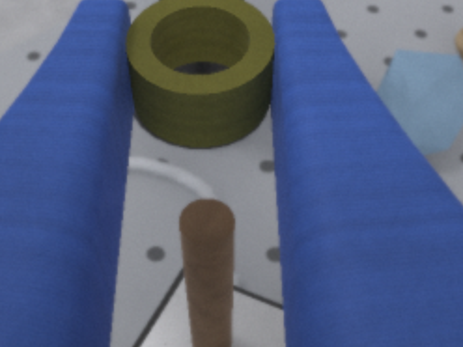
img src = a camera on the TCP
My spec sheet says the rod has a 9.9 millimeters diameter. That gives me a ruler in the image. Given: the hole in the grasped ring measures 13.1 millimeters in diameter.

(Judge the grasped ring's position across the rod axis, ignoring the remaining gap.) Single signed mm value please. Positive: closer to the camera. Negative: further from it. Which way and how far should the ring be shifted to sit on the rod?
1.2
